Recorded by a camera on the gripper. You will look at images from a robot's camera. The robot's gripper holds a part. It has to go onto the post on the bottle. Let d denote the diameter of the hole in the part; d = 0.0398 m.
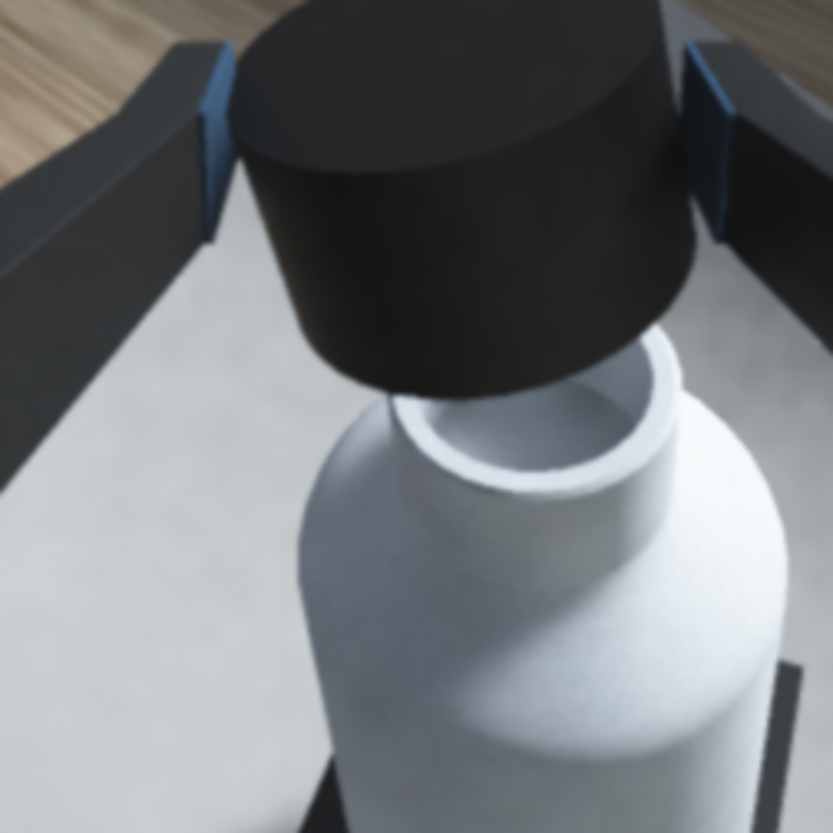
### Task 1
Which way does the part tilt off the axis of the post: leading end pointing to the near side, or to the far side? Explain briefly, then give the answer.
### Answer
Leading end at [491, 256]
20 mm back along its center line: [451, 99]
If it were straight, that would be at [483, 107]
The difference has a component of 12.3 px to the far side
At about 6.04 px/mm, that's 12.3 / 6.04 = 2.0 mm
Its upper end leans asin(2.0 / 20) = 6° that way, so its leading end points to the near side
Answer: near side
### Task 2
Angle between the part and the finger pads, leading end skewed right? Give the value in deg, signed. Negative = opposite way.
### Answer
13
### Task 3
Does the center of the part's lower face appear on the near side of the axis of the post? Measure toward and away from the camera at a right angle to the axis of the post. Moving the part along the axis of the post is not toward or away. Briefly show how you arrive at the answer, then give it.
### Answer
Leading end at [491, 256], post at [531, 373]
Gap along the axis ≈ 36.5 mm
Pushed straight on, it lands at [503, 474]
Its miss has a component of 100.5 px to the near side
Scale that way ≈ 6.21 px/mm
Offset = 100.5 / 6.21 = 16.2 mm
Answer: yes
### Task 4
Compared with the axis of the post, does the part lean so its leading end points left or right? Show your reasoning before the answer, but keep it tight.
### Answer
Leading end at [491, 256]
20 mm back along its center line: [451, 99]
If it were straight, that would be at [483, 107]
The difference has a component of 32.3 px left
At about 10.1 px/mm, that's 32.3 / 10.1 = 3.2 mm
Its upper end leans asin(3.2 / 20) = 9° that way, so its leading end points right
Answer: right
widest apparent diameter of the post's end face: 283 px
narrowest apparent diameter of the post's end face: 215 px
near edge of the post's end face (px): [538, 491]
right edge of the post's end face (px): [674, 370]
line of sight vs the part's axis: 53°
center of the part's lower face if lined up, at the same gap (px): [525, 159]
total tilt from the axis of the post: 11°
